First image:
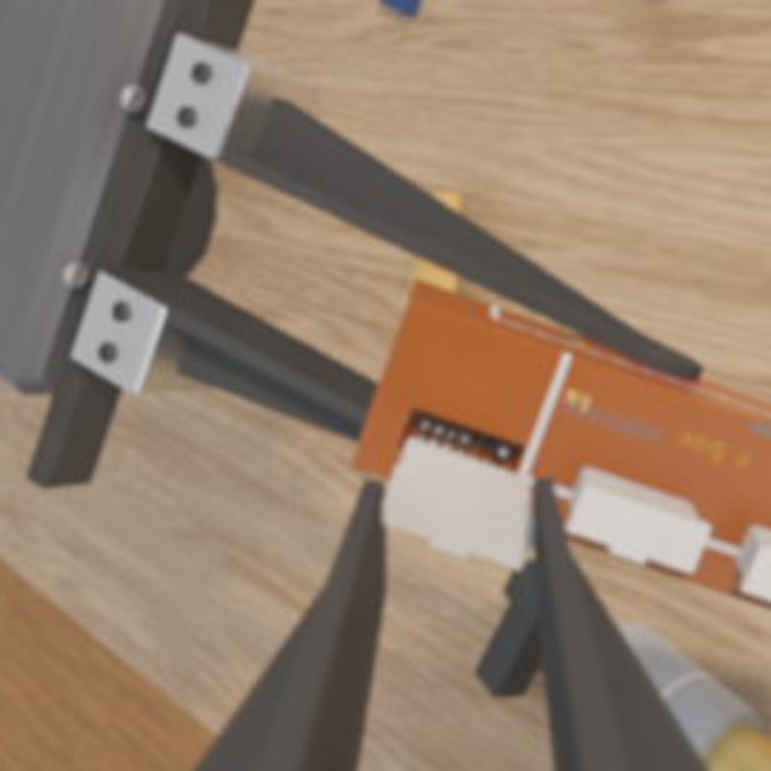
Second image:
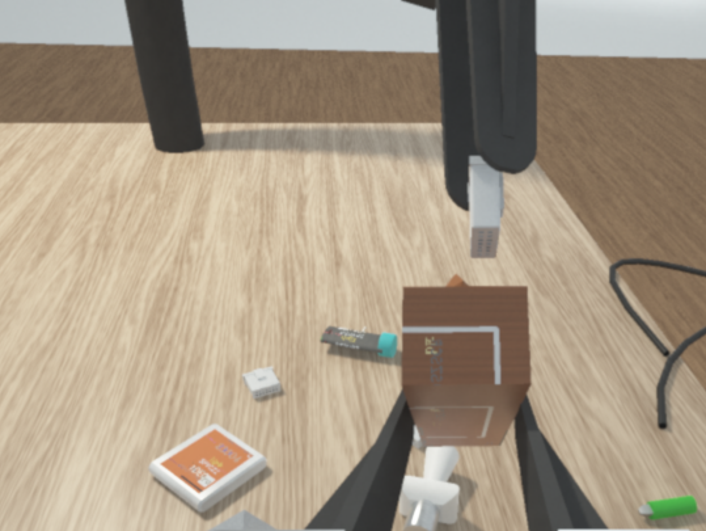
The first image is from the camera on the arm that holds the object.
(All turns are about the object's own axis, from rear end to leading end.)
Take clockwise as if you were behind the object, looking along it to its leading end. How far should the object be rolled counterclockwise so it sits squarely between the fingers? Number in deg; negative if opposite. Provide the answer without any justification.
21

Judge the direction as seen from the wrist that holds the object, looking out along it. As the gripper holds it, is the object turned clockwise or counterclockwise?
clockwise

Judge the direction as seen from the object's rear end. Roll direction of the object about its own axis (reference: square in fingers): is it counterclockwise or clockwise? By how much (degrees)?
21° clockwise
